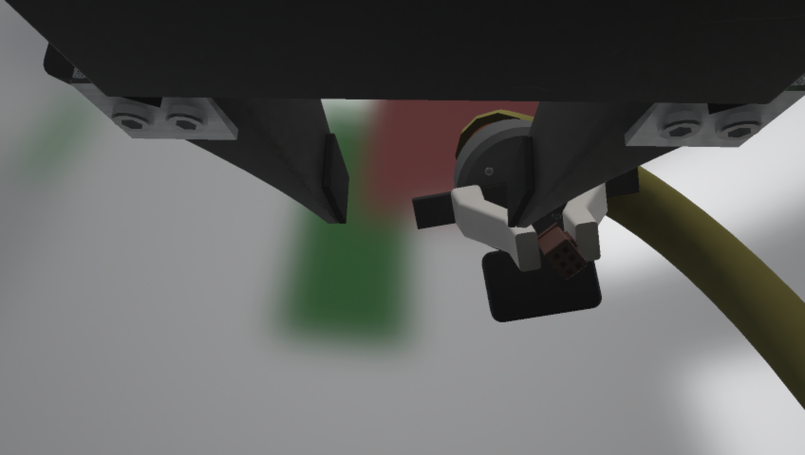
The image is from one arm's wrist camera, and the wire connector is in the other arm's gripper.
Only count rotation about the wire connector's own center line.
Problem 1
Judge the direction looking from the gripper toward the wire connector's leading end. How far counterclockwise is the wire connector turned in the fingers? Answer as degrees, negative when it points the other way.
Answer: -30
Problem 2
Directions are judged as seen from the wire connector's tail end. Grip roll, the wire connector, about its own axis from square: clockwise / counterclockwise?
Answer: clockwise
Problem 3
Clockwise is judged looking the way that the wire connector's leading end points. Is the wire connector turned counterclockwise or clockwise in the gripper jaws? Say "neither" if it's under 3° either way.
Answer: clockwise
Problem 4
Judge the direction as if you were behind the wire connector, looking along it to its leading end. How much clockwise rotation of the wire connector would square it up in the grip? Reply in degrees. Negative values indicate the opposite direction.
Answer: -30
